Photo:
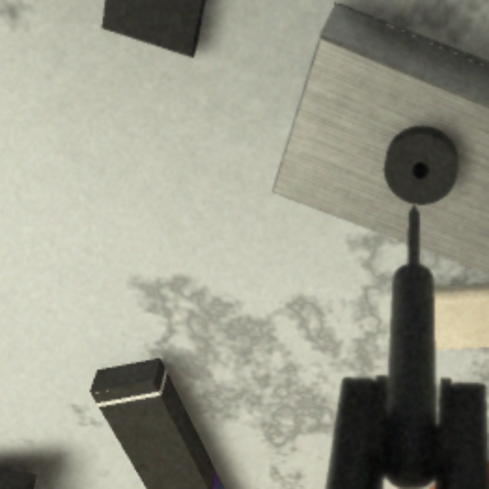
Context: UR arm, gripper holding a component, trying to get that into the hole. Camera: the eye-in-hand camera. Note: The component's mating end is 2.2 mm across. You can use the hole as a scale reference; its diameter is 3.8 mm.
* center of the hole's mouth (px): (420, 170)
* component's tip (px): (414, 206)
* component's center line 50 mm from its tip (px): (412, 353)
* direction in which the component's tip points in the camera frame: [0.02, -0.65, 0.76]
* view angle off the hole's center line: 24°
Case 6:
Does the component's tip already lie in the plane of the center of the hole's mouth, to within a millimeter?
no
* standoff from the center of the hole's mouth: 20 mm
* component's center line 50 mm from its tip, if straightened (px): (395, 347)
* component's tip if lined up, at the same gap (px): (415, 210)
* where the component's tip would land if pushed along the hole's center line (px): (419, 166)
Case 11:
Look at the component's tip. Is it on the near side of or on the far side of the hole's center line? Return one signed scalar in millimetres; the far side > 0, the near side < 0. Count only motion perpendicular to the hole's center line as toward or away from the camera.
-1
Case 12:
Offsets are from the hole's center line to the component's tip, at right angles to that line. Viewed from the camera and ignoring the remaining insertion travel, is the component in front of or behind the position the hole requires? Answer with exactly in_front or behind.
in_front
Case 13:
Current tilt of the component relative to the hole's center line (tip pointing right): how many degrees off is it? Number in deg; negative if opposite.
-3
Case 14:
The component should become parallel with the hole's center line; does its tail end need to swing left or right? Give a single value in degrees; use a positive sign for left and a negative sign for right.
3
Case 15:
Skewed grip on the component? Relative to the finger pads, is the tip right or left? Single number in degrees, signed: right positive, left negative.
-1
